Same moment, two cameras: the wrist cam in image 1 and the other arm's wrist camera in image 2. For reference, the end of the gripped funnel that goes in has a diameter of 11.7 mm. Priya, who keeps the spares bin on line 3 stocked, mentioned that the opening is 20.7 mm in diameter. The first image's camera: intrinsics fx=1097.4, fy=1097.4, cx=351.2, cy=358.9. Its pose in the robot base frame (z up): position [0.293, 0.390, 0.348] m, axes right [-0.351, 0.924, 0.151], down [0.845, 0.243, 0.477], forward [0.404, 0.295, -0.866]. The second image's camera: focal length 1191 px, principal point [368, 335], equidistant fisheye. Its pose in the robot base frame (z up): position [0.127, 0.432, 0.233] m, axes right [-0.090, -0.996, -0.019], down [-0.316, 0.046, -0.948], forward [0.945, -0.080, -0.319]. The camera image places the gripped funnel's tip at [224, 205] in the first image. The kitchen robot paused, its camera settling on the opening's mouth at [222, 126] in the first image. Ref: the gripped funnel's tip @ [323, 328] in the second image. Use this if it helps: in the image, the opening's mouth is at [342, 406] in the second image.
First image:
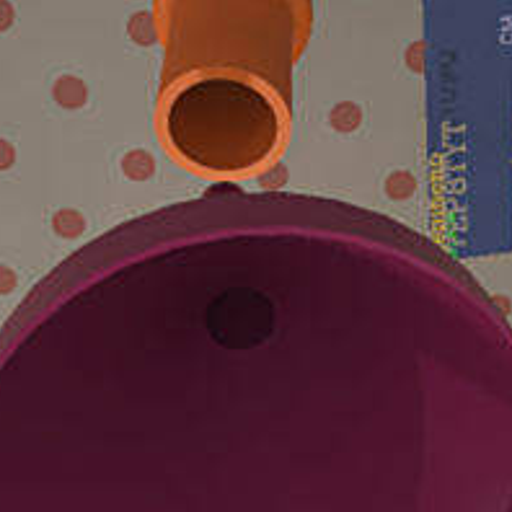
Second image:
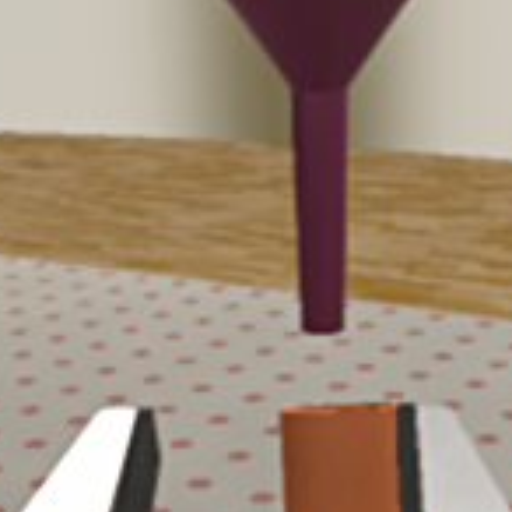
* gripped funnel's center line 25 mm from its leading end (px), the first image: [231, 256]
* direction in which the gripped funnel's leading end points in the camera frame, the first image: [-0.15, -0.45, 0.88]
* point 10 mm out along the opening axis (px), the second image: [340, 356]
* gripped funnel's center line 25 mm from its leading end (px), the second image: [321, 208]
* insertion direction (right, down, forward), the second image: [0.05, 1.00, -0.01]
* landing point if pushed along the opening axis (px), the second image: [326, 406]
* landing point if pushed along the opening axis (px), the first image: [229, 154]
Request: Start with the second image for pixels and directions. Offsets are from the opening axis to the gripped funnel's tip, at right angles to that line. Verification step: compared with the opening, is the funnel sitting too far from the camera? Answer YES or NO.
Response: YES
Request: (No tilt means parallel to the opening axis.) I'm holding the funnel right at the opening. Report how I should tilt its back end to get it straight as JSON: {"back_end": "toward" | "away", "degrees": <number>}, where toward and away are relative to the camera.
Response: {"back_end": "away", "degrees": 20}
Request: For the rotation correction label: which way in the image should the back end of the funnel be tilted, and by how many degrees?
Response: Left, 2°
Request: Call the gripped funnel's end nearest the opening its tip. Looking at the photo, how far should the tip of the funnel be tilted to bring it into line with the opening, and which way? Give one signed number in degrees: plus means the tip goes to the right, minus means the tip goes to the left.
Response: 2°
